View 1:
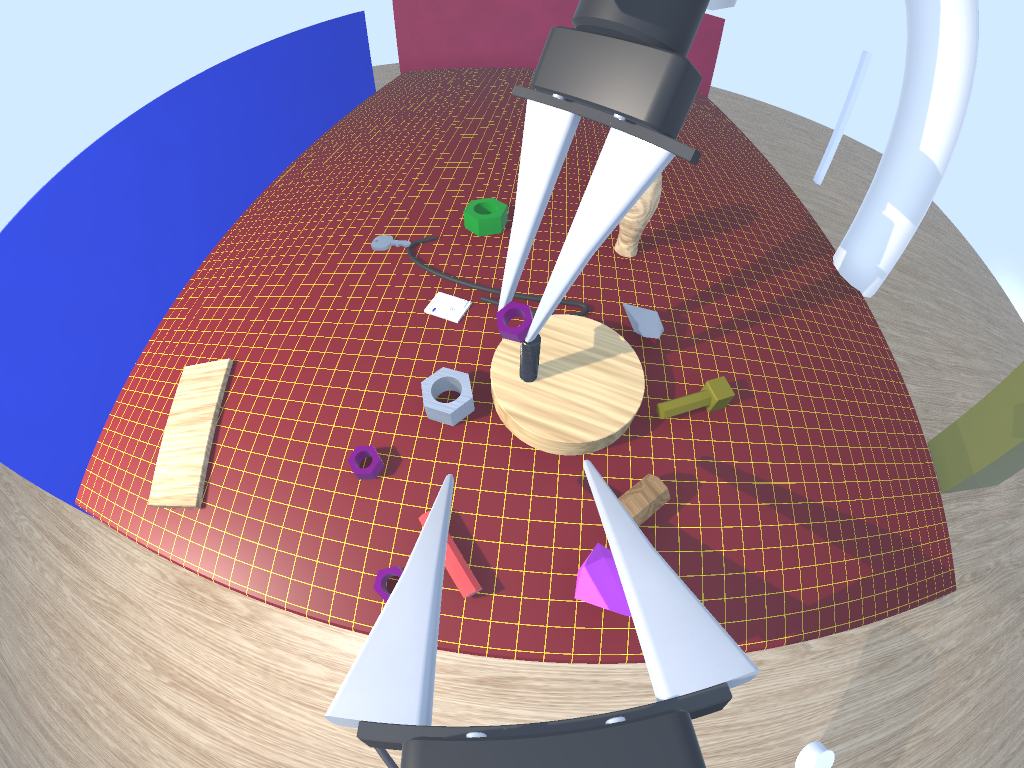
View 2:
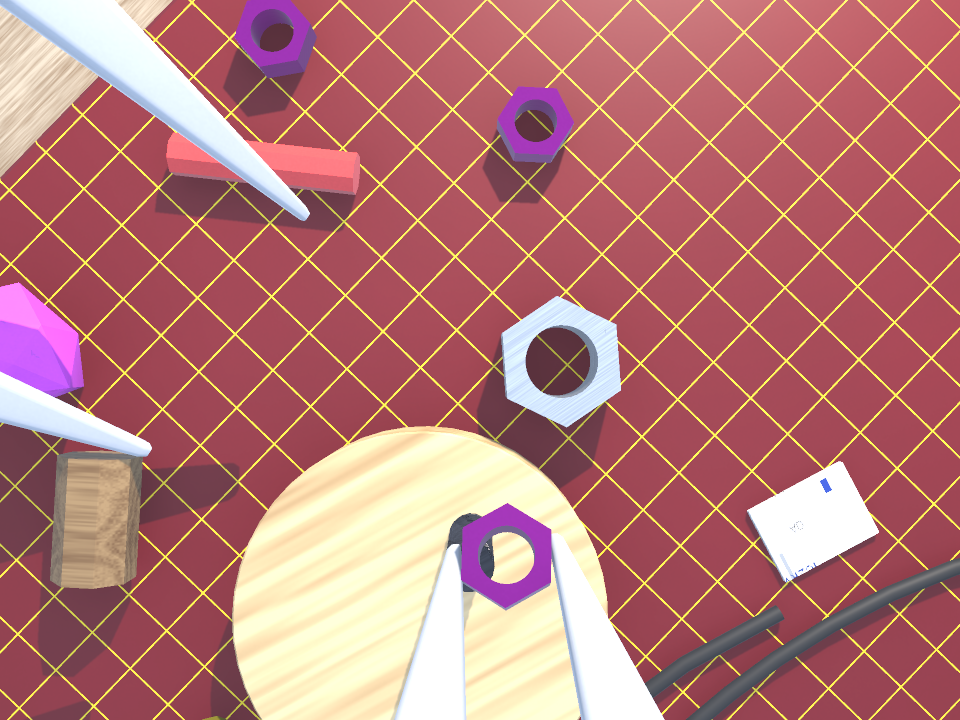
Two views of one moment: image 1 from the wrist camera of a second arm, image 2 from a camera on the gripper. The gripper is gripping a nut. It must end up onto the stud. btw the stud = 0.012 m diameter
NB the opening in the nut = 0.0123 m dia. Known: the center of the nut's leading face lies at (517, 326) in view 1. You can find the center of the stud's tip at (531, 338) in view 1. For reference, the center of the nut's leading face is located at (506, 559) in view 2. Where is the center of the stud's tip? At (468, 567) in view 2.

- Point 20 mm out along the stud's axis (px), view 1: (532, 314)
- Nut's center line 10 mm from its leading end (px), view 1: (513, 317)
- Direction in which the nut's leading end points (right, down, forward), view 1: [0.23, 0.32, 0.92]
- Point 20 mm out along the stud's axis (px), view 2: (467, 591)
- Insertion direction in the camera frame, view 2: [-0.01, 0.00, 1.00]
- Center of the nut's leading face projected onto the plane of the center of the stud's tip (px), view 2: (506, 554)
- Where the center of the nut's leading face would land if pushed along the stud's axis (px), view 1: (517, 331)
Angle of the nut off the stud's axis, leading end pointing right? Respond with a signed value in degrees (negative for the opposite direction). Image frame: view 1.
13
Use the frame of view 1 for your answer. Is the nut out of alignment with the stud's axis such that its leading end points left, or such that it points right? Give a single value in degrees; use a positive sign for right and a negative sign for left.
13
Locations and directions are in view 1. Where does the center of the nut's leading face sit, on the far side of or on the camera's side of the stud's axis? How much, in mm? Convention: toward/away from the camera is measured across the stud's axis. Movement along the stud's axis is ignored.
Far side, 4.6 mm
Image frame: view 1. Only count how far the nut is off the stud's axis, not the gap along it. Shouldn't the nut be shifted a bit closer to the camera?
Yes
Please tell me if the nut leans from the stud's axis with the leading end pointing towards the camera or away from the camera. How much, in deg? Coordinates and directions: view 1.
Away, 15°
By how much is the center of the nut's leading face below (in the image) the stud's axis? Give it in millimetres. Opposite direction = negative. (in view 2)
-3.0
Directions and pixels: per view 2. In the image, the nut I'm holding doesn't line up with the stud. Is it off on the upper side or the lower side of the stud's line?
upper
